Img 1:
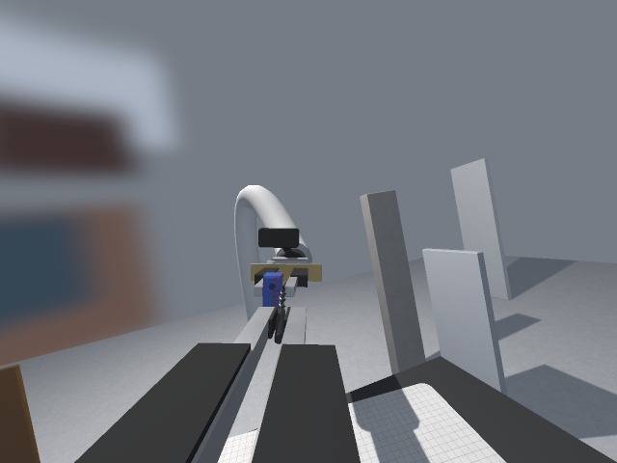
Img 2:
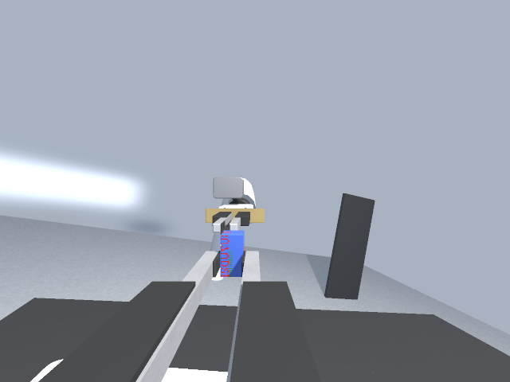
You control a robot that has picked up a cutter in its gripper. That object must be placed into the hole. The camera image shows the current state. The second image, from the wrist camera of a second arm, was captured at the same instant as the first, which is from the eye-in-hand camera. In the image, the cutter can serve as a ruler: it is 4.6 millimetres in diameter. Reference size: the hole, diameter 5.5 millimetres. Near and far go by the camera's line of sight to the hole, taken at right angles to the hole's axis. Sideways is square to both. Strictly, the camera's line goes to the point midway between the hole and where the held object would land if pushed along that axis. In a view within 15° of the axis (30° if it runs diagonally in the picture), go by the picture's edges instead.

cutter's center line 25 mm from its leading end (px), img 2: (224, 231)
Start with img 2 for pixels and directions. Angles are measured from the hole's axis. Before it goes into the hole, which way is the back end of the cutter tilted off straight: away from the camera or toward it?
The back end is tilted 7° away from the camera.
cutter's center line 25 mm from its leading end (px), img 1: (282, 302)
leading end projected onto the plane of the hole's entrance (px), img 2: (218, 239)
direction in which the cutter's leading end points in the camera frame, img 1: [-0.07, -0.07, 0.99]
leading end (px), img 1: (283, 290)
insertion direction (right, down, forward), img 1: [0.01, 0.01, 1.00]
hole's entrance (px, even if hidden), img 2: (234, 241)
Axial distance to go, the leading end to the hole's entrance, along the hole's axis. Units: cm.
Can't tell exactly at this size: roughly 1.1 to 2.7 cm. A closer look would help.
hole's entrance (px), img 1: (271, 286)
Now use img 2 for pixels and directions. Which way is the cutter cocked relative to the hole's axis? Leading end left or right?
right
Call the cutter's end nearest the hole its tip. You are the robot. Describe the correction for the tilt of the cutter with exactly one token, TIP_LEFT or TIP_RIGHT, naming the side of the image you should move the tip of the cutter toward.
TIP_LEFT
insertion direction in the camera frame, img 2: [0.00, 0.00, -1.00]
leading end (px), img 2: (222, 234)
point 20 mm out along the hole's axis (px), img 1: (267, 292)
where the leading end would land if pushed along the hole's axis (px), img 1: (286, 285)
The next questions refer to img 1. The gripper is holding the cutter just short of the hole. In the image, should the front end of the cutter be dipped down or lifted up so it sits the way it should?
down
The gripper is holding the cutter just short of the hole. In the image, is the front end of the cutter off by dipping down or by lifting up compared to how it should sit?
up
